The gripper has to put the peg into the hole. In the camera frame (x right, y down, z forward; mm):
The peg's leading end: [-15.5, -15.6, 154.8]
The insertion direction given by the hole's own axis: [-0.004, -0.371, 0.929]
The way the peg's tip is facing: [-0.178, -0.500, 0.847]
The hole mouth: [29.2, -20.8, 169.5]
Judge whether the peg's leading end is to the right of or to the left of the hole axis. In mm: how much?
44.8 mm left
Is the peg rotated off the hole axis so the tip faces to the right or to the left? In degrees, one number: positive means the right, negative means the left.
-10
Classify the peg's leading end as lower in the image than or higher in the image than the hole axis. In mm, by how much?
0.6 mm higher
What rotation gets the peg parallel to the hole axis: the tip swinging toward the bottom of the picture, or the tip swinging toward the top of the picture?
Down
